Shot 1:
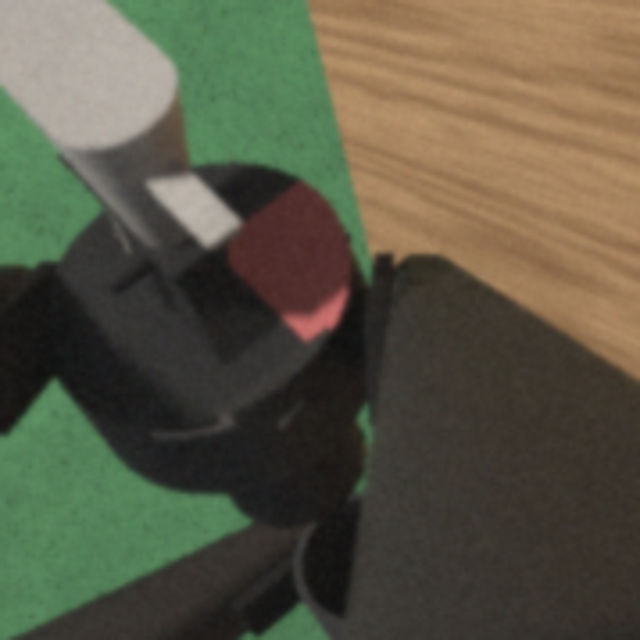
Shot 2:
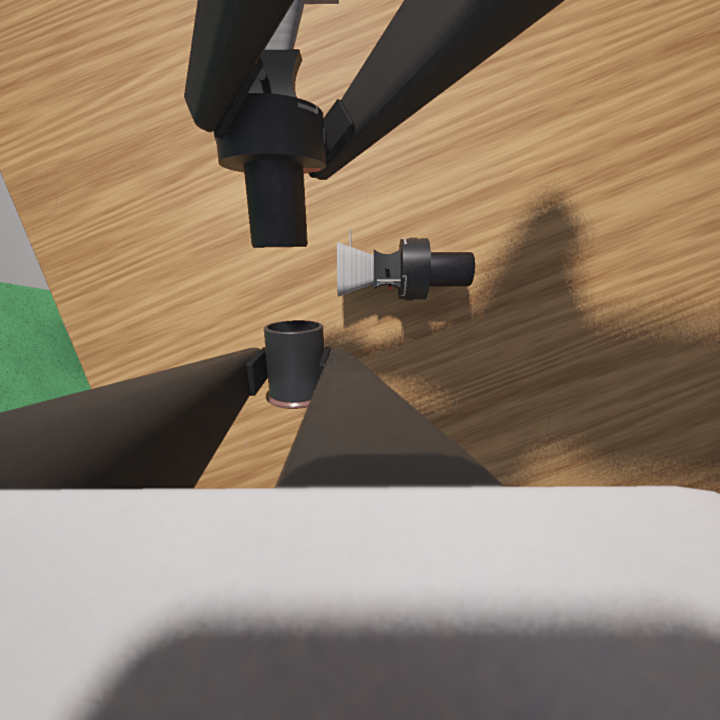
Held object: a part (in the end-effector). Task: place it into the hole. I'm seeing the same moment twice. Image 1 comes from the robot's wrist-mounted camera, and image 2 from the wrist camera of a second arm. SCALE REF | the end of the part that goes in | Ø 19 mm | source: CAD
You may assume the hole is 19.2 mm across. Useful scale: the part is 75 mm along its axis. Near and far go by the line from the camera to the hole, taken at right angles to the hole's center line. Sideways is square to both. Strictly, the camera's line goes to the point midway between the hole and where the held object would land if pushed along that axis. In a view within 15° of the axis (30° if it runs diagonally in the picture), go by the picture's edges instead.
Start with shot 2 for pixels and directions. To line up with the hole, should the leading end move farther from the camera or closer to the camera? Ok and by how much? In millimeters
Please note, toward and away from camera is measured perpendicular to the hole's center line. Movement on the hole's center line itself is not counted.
Farther, 0.7 mm
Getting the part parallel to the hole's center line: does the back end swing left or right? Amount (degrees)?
Right, 1°
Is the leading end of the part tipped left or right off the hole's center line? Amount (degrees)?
Right, 1°
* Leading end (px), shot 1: [297, 463]
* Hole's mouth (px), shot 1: [365, 557]
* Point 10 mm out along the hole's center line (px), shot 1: [349, 529]
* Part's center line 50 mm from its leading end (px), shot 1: [158, 224]
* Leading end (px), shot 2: [280, 247]
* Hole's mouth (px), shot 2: [293, 325]
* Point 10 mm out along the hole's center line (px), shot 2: [292, 298]
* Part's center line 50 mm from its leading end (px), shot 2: [266, 74]
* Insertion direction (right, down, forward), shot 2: [0.00, 0.95, 0.31]
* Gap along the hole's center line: 27.9 mm
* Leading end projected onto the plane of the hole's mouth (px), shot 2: [285, 326]
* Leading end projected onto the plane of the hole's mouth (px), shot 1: [348, 550]
